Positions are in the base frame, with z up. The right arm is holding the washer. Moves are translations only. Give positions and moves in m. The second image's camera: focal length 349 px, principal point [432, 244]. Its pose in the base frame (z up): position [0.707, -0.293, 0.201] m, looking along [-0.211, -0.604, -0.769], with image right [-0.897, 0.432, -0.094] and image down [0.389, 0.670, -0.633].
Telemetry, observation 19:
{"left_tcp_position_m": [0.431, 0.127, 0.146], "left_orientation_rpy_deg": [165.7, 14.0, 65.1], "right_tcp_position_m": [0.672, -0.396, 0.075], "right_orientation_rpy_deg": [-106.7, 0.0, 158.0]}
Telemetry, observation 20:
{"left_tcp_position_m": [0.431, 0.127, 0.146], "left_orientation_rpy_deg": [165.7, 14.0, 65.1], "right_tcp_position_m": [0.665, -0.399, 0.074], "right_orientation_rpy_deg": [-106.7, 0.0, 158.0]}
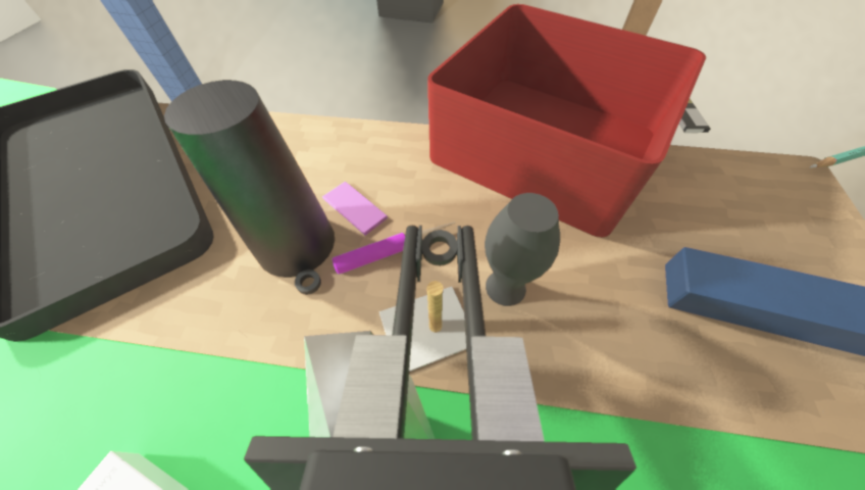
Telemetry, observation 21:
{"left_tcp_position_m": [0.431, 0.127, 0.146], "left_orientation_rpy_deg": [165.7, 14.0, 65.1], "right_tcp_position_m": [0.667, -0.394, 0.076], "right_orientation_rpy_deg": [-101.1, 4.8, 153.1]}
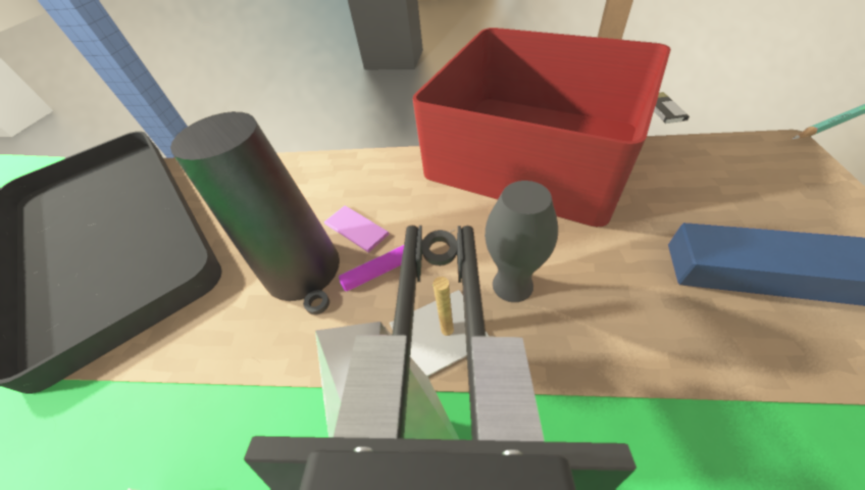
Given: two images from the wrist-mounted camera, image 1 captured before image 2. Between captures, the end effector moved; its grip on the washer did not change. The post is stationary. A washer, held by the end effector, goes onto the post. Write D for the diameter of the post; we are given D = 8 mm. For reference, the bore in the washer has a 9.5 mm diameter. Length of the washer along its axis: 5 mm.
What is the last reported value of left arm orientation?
[165.7, 14.0, 65.1]
